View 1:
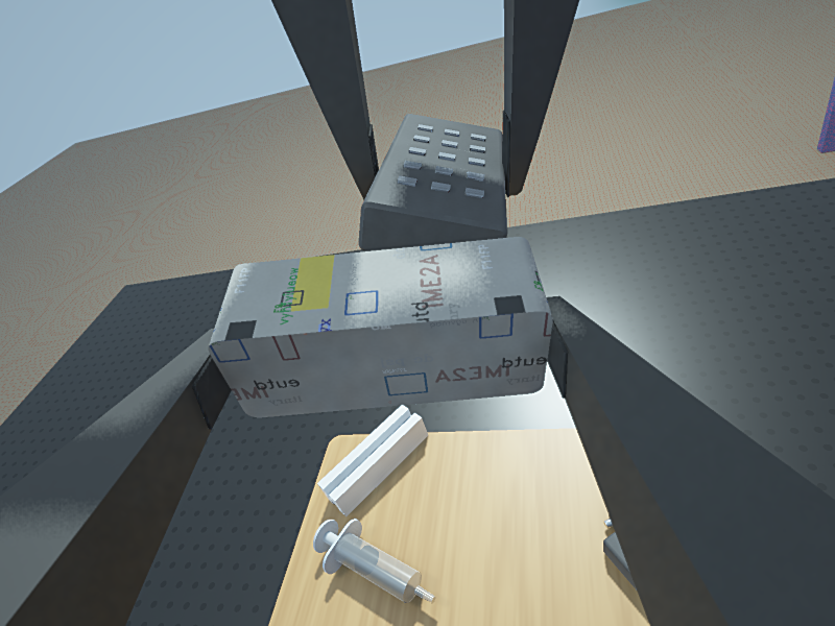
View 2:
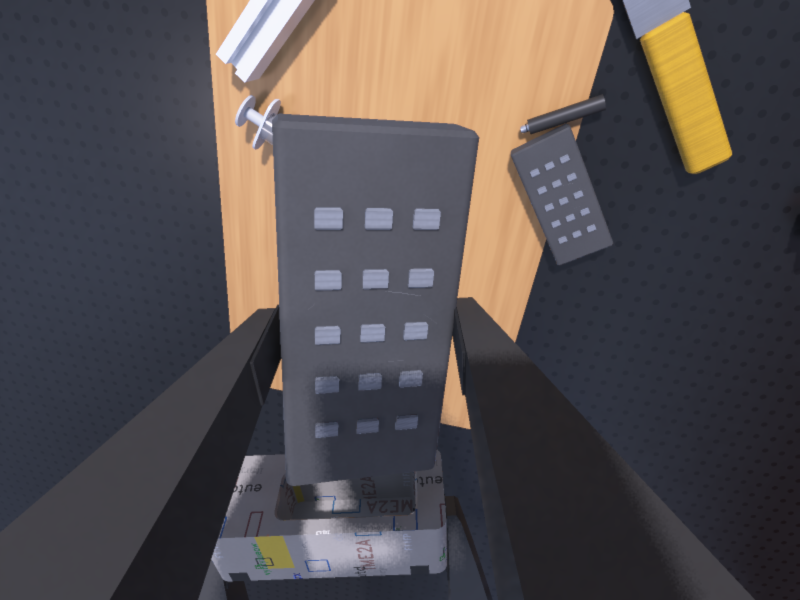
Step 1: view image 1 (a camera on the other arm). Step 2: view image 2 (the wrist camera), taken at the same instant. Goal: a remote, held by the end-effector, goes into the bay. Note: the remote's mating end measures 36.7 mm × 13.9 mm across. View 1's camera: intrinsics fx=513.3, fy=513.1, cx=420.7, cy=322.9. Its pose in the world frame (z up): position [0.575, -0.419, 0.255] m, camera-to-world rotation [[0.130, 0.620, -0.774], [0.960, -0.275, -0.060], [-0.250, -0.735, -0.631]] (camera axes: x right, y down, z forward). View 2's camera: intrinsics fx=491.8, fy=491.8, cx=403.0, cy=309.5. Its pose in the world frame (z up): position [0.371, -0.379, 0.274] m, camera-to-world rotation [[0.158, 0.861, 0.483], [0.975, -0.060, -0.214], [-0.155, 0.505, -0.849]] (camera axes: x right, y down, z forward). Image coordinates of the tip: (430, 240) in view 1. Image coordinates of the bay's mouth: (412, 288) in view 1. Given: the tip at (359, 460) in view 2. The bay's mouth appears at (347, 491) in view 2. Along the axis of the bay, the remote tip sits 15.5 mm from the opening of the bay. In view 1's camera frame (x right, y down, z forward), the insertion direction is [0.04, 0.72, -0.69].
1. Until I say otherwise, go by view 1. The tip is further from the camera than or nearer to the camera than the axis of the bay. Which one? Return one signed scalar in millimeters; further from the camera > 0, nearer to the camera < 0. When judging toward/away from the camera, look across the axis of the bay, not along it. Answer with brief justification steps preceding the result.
View 1: tip at (430, 240), bay at (412, 288)
View 2: tip at (359, 460), bay at (347, 491)
Let g be the gap along the axis, d the offset away from view 1's camera, and s the offset to the right in view 1
s ≈ 5.2 mm
In view 1 it looks 11.8 mm out along the axis: 0.67 g - 0.74 d + 0.02 s = 11.8
In view 2 it looks 6.5 mm out along the axis: 0.57 g + 0.8 d - 0.19 s = 6.5
Solving: g = 15.6 mm, d = -1.7 mm
So: -1.7
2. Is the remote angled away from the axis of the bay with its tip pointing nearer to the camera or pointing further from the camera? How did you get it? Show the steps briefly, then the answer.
Tip at (430, 240)
50 mm back along its center line: (445, 169)
If it were straight, that would be at (422, 145)
The difference has a component of 23.6 px further from the camera
At about 2.87 px/mm, that's 23.6 / 2.87 = 8.2 mm
Its rear end leans asin(8.2 / 50) = 9° that way, so its tip points nearer to the camera
So: Nearer
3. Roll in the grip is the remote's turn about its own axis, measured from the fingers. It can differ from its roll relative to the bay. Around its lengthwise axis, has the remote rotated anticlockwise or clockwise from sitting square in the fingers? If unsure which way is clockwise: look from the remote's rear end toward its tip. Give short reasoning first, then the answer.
Across its tip, its midline runs from (362, 228) to (499, 252)
Square in the fingers, that would run from (363, 242) to (500, 238)
So it's rolled about 13° anticlockwise
So: Anticlockwise
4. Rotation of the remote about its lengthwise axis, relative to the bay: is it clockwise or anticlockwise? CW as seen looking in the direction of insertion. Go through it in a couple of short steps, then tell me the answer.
Across its tip, its midline runs from (362, 228) to (499, 252)
Matched to the bay, that would run from (363, 242) to (500, 238)
So it's rolled about 13° anticlockwise
So: Anticlockwise
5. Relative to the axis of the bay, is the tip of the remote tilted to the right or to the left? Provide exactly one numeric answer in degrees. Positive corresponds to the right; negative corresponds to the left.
-8
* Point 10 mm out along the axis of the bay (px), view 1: (411, 261)
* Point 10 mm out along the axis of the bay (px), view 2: (342, 469)
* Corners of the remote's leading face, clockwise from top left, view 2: (289, 451), (419, 437), (431, 469), (290, 486)
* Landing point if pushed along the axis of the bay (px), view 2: (366, 495)
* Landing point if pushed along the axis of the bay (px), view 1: (434, 281)
